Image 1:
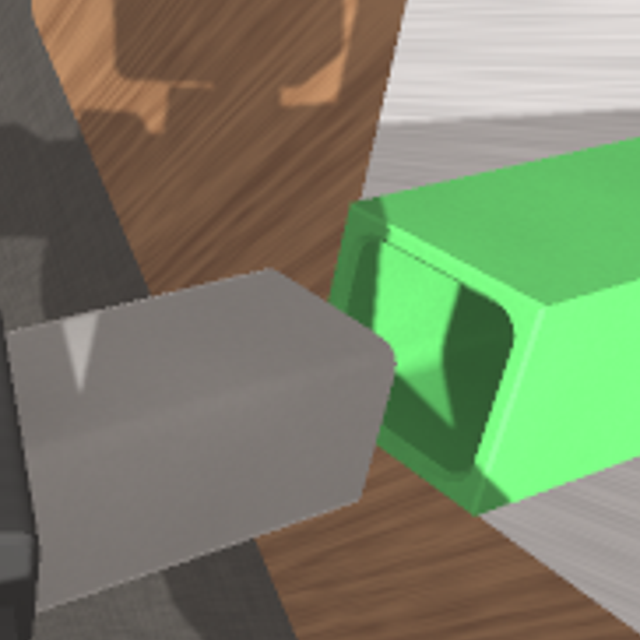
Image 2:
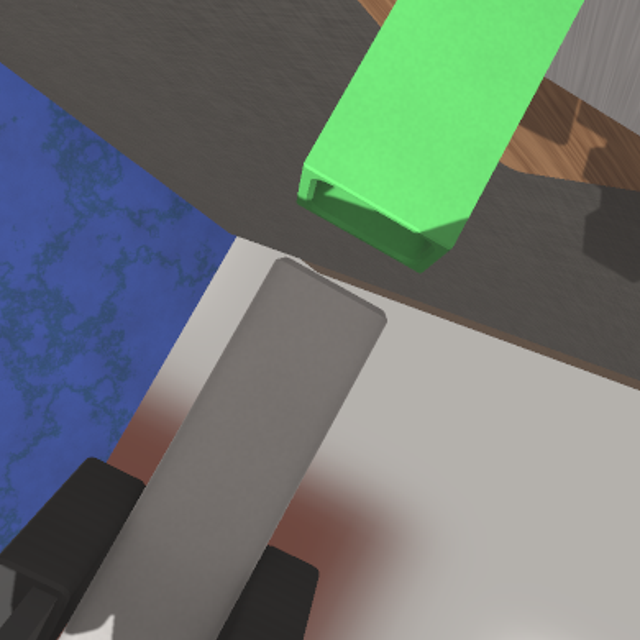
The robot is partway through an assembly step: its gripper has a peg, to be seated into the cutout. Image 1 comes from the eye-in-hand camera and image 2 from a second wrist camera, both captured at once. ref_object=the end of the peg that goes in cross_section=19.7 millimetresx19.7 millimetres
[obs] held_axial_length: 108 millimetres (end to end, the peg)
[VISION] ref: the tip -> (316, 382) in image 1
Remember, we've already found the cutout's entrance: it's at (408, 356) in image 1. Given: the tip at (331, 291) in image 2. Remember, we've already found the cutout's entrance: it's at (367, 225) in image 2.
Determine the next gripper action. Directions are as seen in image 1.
It's lined up and straight, so guide it straight in.
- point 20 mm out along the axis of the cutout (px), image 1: (262, 400)
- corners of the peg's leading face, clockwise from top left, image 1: (274, 272), (398, 351), (359, 495), (247, 407)
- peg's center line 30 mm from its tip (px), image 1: (73, 453)
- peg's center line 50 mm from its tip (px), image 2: (176, 570)
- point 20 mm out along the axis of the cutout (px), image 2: (309, 330)
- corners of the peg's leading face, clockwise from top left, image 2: (285, 255), (386, 311), (371, 322), (282, 272)
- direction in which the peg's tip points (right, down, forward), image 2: [0.46, -0.87, 0.16]
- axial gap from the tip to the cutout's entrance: 12.5 mm
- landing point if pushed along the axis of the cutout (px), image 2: (367, 225)
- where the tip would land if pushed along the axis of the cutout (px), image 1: (405, 355)
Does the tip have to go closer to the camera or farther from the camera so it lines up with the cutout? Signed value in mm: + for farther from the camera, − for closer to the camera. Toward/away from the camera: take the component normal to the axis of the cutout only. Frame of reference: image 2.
-0.3
